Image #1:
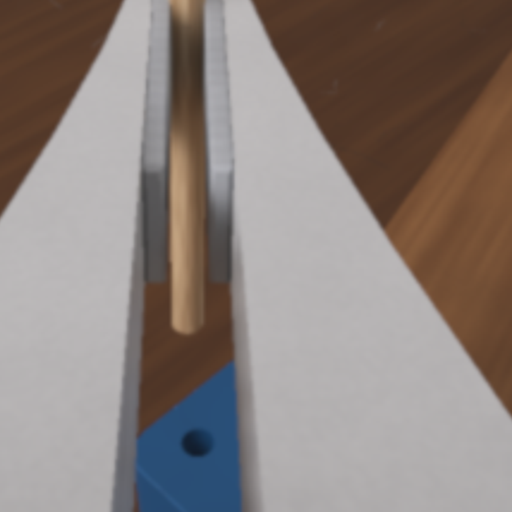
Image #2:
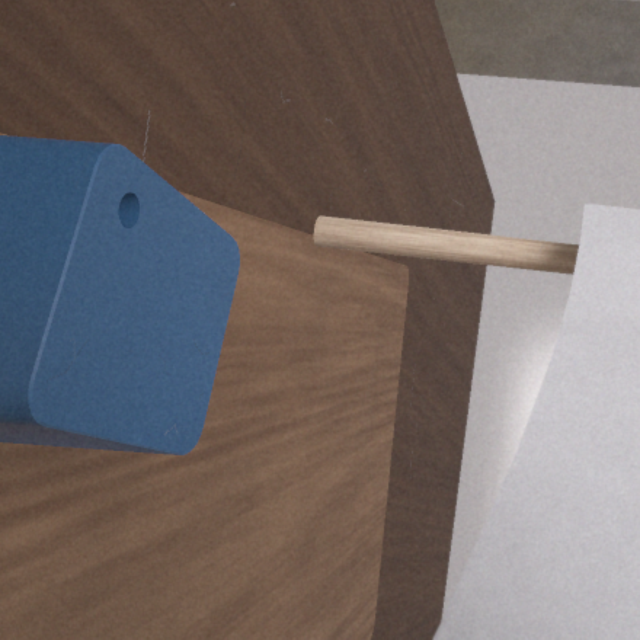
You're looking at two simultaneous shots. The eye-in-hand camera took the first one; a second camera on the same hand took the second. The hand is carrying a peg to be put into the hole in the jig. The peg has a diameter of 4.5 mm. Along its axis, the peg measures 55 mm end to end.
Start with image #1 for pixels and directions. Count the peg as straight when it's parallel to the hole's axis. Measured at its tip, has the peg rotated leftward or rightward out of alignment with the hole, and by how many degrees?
Leftward, 3°
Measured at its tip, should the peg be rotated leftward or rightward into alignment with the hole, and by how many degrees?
Rightward, 3°
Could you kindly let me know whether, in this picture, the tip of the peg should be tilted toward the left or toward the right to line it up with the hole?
The tip should be tilted toward the right.
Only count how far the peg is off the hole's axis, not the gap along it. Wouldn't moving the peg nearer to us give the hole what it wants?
No
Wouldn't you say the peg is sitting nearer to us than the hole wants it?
Yes
